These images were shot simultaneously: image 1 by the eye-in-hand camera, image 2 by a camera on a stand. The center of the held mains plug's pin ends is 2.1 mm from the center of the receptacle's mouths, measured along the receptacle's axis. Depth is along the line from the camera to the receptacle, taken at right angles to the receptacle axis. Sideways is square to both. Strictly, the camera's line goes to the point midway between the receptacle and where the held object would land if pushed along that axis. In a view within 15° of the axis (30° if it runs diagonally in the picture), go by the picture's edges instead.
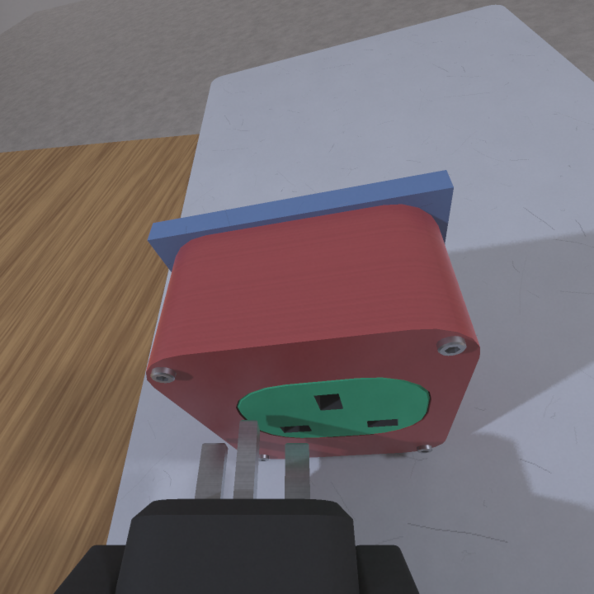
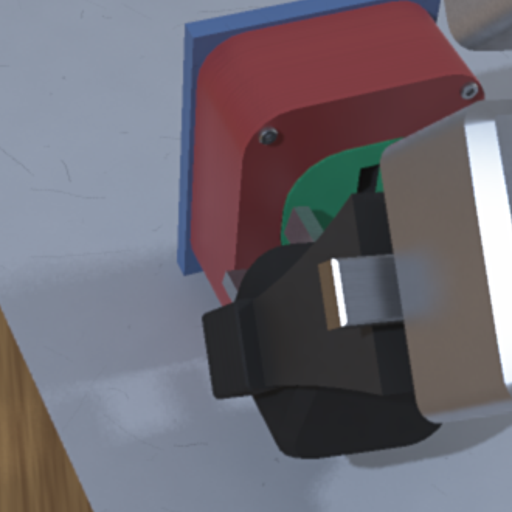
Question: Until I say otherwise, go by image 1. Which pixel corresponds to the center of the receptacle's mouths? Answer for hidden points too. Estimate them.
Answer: (333,413)
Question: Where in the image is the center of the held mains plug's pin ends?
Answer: (253,434)
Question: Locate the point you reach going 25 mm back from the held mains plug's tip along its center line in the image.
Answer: (245,557)
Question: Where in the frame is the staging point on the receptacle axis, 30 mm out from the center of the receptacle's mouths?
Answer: (344,575)
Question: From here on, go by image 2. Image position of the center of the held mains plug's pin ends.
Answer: (286,241)
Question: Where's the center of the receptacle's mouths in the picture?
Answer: (364,203)
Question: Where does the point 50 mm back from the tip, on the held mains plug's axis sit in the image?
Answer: (374,394)
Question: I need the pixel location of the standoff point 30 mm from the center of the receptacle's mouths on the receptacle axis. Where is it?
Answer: (418,289)
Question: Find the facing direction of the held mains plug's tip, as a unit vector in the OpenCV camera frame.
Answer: [-0.36, -0.72, 0.59]
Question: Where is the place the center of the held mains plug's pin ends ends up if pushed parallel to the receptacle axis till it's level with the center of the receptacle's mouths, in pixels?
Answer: (283,236)
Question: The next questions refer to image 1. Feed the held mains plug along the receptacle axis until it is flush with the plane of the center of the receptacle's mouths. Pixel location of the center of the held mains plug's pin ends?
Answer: (253,425)
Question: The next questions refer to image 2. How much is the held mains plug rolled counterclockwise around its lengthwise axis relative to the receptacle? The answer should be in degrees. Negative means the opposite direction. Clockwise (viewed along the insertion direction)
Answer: -13
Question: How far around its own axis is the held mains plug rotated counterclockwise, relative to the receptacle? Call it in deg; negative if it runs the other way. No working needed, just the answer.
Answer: -13
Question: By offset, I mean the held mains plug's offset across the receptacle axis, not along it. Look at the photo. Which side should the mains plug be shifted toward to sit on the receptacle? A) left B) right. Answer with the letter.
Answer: B
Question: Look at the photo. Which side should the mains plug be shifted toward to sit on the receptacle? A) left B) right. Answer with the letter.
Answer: B
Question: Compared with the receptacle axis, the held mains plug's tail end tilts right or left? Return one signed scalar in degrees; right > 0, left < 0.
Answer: 0
